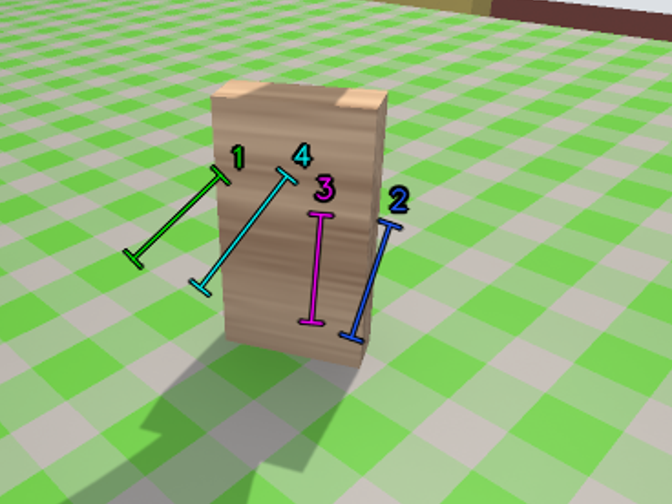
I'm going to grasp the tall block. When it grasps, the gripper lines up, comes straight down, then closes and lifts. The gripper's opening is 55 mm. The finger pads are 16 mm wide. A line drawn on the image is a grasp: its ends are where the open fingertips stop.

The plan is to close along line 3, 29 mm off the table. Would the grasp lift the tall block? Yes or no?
Yes
